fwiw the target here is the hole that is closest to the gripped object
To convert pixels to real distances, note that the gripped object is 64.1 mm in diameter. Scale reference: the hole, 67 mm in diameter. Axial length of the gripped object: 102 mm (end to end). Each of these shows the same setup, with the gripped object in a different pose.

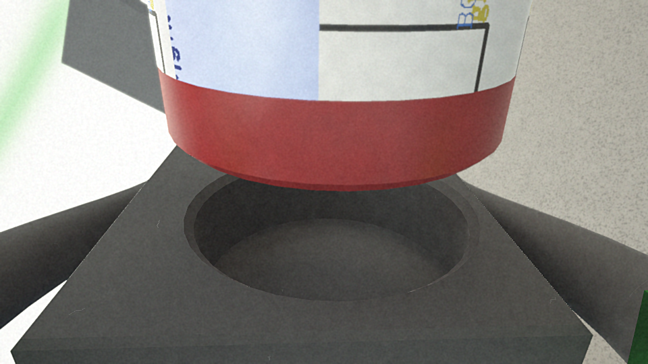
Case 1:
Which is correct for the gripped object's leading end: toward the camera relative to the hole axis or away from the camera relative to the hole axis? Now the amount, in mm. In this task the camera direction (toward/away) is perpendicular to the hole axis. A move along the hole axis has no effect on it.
9.7 mm toward
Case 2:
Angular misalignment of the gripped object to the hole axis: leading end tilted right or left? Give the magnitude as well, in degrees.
0.1° left
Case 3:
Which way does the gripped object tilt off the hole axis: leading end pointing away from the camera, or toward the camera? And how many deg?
1.6° away
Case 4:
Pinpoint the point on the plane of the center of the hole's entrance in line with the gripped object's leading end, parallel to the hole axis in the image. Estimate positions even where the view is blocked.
(331, 224)
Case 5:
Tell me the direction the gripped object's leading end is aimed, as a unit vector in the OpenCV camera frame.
[-0.02, 0.90, 0.45]

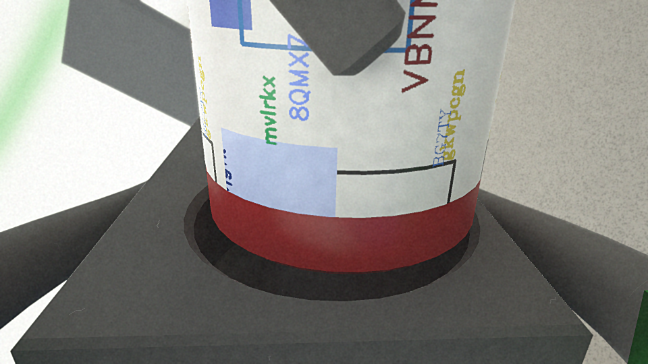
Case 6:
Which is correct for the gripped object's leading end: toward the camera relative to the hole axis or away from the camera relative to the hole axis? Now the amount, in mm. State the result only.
2.0 mm away
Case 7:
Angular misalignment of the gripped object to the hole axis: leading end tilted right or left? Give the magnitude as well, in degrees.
0.0°
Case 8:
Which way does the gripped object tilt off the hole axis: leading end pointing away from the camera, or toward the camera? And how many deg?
0.0°
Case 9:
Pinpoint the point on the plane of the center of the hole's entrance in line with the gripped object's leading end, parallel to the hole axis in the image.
(340, 201)
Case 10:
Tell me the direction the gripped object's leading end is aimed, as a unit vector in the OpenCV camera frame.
[-0.02, 0.91, 0.42]

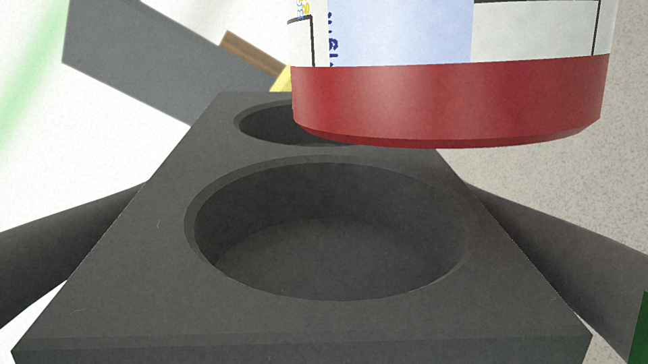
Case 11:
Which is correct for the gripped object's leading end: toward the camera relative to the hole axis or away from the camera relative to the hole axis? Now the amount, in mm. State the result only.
4.0 mm away
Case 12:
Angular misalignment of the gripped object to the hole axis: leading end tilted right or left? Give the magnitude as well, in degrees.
4.5° right
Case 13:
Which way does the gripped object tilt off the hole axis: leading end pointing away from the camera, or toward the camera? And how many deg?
6.7° toward
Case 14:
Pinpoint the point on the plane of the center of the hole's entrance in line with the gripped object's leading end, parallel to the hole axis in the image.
(422, 205)
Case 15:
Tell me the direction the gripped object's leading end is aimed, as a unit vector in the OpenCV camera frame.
[0.05, 0.95, 0.30]

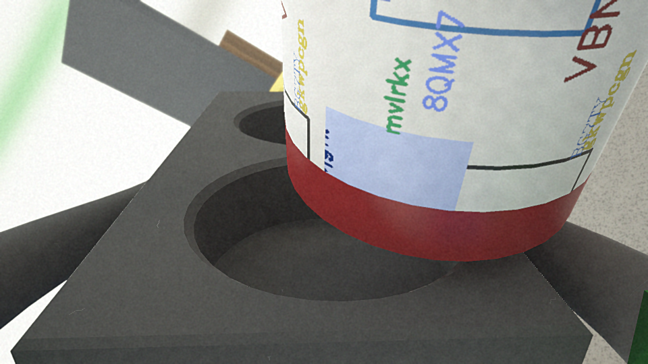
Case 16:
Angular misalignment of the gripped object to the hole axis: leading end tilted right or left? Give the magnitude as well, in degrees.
2.0° left
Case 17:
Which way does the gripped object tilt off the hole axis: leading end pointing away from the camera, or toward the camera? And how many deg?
12.2° away
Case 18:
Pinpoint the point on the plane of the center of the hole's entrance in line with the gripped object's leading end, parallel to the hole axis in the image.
(416, 207)
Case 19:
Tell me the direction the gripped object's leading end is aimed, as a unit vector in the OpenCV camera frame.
[-0.02, 0.80, 0.60]

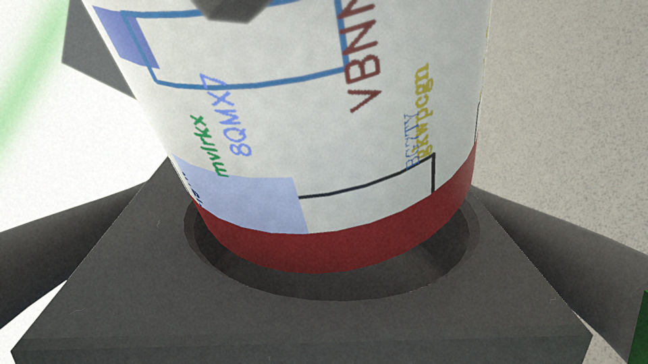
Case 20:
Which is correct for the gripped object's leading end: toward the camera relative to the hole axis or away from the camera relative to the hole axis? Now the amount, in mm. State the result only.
0.0 mm
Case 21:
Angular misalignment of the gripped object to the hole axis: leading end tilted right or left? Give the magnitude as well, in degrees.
9.8° right
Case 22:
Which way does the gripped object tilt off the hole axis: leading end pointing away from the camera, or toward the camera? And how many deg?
18.7° away
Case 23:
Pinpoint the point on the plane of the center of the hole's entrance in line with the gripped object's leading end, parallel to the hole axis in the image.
(331, 205)
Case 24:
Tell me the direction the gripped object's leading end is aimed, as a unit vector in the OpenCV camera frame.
[0.17, 0.72, 0.68]
